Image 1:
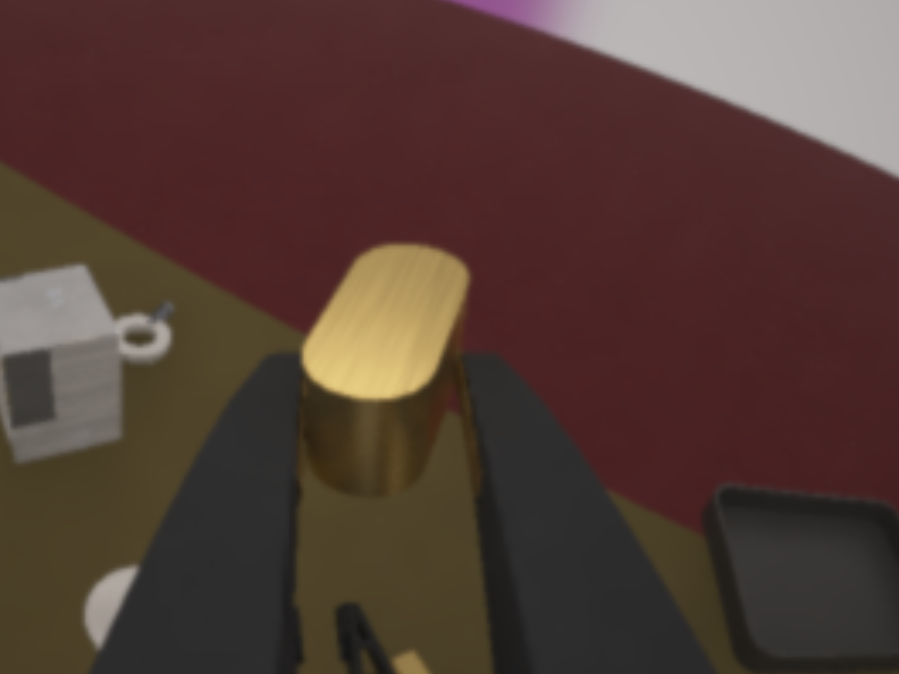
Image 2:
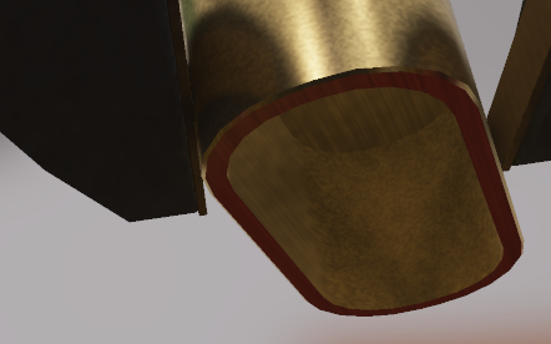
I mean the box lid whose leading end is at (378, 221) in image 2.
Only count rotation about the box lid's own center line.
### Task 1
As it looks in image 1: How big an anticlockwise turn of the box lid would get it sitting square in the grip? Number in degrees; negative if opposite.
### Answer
19

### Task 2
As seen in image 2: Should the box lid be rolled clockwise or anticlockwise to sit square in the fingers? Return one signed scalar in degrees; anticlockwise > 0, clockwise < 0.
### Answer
-19

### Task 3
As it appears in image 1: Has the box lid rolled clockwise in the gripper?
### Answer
yes

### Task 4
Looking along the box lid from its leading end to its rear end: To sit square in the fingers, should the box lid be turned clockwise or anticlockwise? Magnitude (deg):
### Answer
clockwise, 19°
